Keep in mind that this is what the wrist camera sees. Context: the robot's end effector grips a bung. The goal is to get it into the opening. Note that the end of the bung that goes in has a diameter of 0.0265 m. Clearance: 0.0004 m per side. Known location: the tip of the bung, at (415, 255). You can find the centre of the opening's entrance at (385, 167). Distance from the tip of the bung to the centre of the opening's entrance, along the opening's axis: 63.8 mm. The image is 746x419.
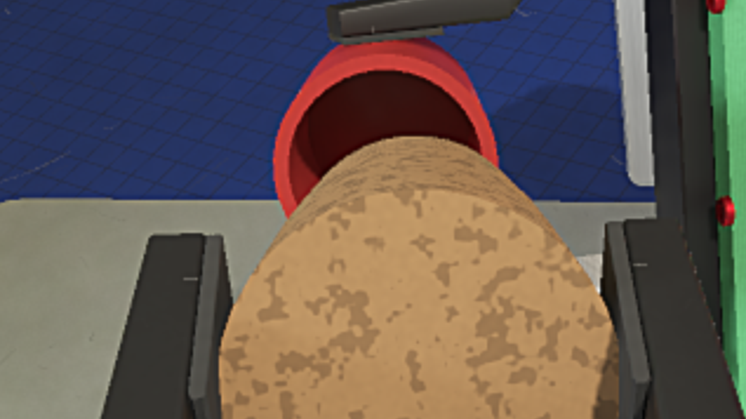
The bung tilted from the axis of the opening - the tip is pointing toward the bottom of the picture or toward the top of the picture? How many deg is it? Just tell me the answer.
0 deg

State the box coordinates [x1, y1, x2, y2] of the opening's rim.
[288, 69, 482, 262]

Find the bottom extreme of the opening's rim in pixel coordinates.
(386, 262)

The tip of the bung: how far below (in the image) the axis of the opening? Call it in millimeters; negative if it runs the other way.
-1.2

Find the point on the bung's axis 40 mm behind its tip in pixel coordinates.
(419, 373)

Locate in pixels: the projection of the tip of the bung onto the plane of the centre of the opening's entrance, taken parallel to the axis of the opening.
(412, 158)

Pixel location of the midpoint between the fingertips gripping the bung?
(417, 315)

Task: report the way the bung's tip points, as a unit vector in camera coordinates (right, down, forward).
[-0.03, -0.26, 0.97]

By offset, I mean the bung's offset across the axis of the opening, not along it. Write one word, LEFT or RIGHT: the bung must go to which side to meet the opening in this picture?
LEFT

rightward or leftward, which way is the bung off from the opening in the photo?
rightward
